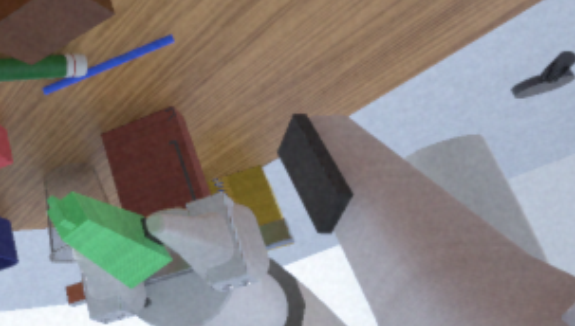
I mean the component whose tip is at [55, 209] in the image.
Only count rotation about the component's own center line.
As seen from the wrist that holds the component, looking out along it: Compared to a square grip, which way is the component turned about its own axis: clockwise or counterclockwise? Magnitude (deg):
clockwise, 18°
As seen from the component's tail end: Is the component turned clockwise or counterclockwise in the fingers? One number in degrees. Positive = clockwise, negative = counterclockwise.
18
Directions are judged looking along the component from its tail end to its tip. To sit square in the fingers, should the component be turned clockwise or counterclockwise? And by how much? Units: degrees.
counterclockwise, 18°
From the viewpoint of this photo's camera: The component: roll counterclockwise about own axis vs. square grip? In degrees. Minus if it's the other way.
18
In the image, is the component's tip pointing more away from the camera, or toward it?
toward
